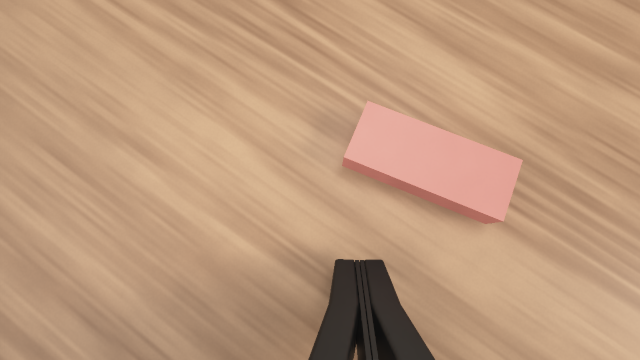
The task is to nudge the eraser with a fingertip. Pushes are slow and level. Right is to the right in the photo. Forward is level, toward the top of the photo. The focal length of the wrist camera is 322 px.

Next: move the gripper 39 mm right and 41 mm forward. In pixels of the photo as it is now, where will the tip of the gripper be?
(472, 153)

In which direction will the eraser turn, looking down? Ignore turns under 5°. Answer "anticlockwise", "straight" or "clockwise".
anticlockwise
